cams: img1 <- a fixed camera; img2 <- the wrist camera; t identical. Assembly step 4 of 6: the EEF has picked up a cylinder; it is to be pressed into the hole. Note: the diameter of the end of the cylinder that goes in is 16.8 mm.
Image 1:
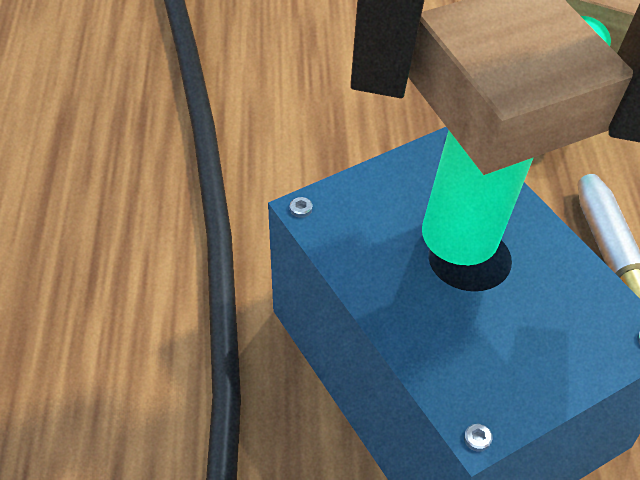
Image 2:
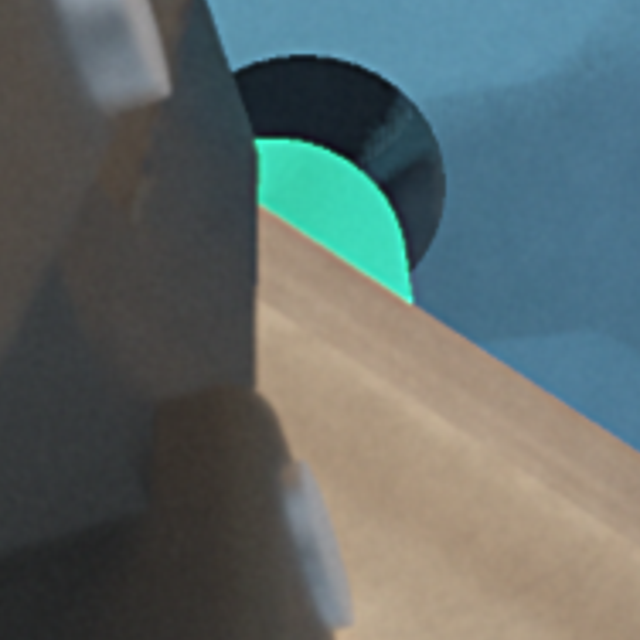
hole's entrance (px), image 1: x=470, y=257
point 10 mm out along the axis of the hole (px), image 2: x=301, y=254
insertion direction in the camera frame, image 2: [0.10, -0.45, 0.89]
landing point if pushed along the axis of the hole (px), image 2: x=269, y=243

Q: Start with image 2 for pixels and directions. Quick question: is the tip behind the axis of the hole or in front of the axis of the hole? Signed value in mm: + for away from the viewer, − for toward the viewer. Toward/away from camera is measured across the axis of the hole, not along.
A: 4
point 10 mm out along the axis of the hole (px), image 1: x=476, y=227
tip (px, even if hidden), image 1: x=459, y=235
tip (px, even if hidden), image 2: x=269, y=264
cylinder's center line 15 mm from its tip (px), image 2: x=268, y=349

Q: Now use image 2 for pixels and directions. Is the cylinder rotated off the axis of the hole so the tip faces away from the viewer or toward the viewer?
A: away

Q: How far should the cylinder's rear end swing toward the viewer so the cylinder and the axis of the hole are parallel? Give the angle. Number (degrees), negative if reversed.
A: -4.8
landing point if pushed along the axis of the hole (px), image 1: x=458, y=245

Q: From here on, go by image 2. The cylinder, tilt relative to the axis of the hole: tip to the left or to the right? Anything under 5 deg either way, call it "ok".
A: ok
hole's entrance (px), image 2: x=301, y=190
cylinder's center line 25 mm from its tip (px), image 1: x=485, y=158
